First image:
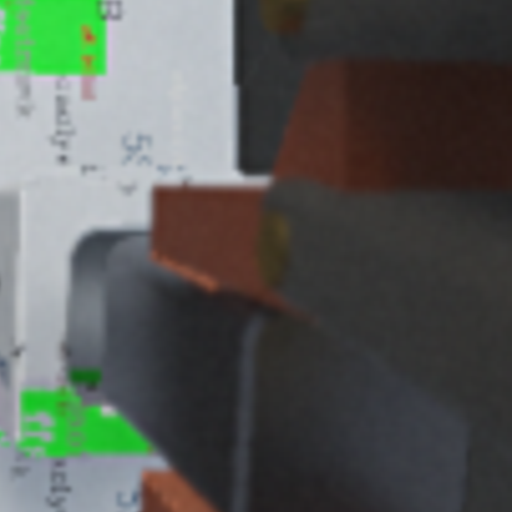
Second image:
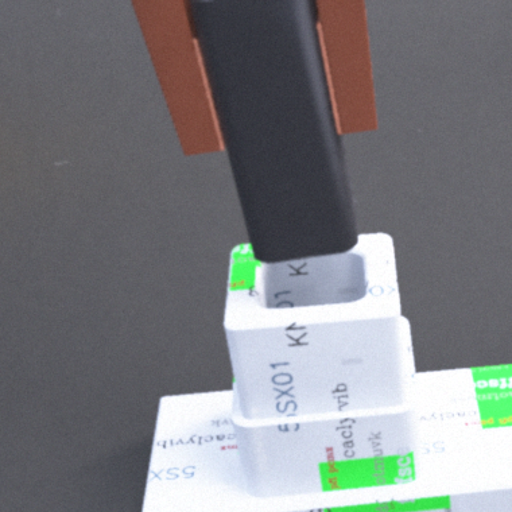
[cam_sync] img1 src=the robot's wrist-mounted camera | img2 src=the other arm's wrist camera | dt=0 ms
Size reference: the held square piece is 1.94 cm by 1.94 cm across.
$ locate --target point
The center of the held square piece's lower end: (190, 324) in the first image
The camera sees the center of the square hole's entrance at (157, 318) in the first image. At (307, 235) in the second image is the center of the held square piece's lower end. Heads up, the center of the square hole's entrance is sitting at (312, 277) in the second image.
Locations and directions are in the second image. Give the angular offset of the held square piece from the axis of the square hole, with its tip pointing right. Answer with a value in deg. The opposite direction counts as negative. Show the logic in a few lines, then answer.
Tip at (307, 235)
30 mm back along its center line: (273, 82)
If it were straight, that would be at (286, 81)
The difference has a component of 12.9 px left
At about 5.88 px/mm, that's 12.9 / 5.88 = 2.2 mm
Its back end leans asin(2.2 / 30) = 4° that way, so its tip points right
Final answer: +4

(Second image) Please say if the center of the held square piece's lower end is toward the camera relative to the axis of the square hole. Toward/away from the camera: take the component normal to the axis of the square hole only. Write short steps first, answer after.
The second image: tip at (307, 235), square hole at (312, 277)
The first image: tip at (190, 324), square hole at (157, 318)
Let g be the gap along the axis, d the offset away from the second image's camera, and s the offset to the right in the second image
s ≈ 0.1 mm
In the second image it looks 7.9 mm out along the axis: 0.87 g + 0.5 d = 7.9
In the first image it looks 3.5 mm out along the axis: 0.27 g - 0.9 d - 0.36 s = 3.5
Solving: g = 9.7 mm, d = -1.0 mm
Final answer: yes
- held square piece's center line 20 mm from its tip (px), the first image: (247, 358)
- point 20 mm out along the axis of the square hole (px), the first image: (208, 335)
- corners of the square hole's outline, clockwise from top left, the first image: (71, 230), (243, 229), (240, 404), (68, 408)
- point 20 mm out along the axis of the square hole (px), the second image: (299, 183)
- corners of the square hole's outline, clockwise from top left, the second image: (260, 256), (362, 248), (367, 300), (257, 309)
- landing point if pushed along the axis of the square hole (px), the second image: (313, 280)
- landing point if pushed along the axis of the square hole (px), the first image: (166, 317)

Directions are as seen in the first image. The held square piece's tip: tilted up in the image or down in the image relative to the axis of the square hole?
up

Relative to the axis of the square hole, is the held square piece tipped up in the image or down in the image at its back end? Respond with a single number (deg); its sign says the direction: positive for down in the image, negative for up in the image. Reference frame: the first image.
+4
